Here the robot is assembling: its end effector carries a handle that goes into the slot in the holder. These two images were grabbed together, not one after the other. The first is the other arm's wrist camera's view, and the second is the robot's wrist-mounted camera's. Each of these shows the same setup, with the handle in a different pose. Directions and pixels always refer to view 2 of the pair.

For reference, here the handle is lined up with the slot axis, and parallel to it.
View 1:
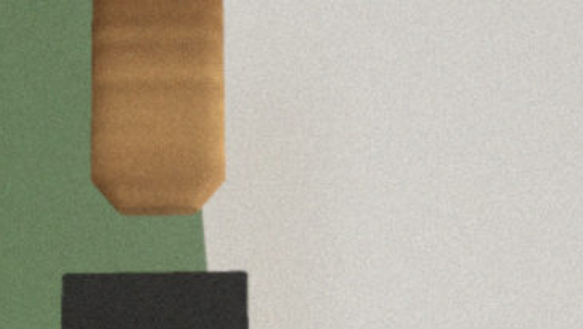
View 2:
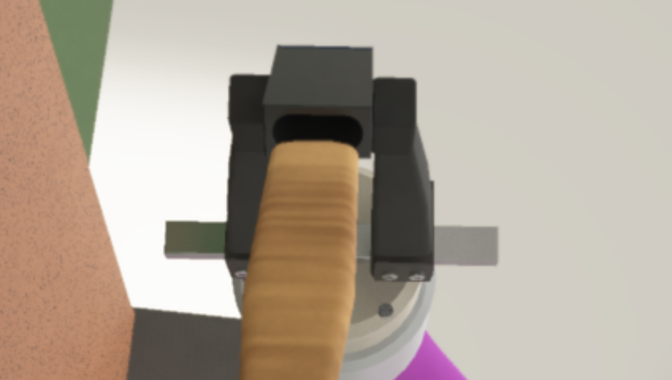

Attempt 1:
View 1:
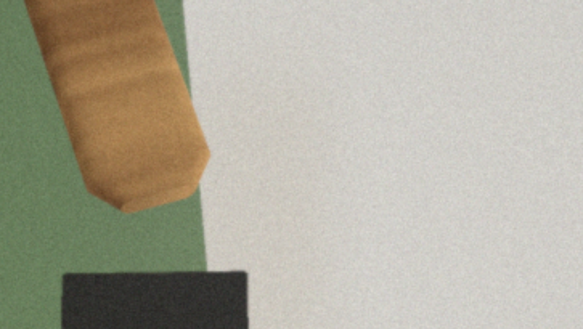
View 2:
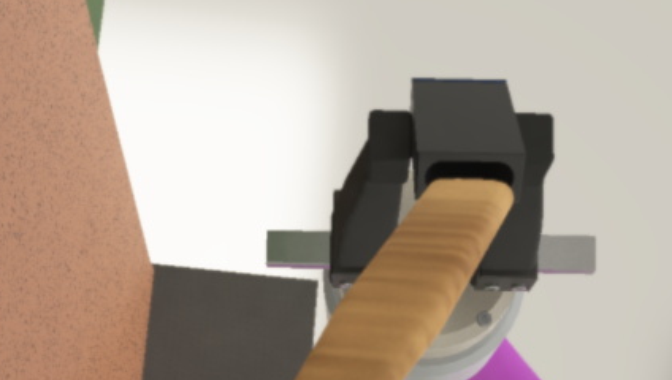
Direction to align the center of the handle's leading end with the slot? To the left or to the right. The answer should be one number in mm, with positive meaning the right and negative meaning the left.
-0.7
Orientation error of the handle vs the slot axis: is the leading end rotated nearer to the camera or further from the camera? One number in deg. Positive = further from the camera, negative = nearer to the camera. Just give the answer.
10
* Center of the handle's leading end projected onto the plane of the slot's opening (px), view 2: (470, 161)
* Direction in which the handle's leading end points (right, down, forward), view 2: [0.31, -0.49, 0.82]

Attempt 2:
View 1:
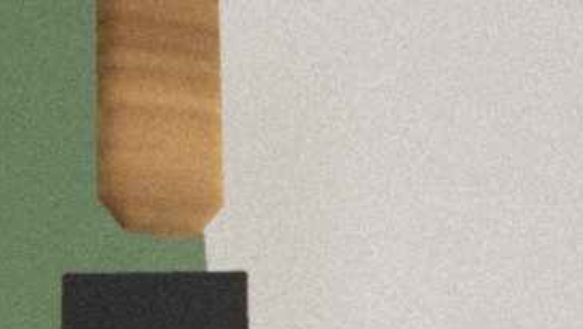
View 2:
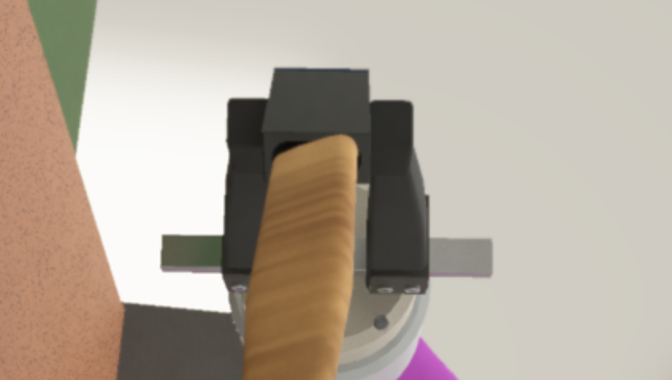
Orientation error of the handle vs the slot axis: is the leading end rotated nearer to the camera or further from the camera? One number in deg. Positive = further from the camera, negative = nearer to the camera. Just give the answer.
1
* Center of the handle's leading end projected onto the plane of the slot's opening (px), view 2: (316, 134)
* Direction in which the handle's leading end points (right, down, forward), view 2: [0.00, -0.57, 0.82]
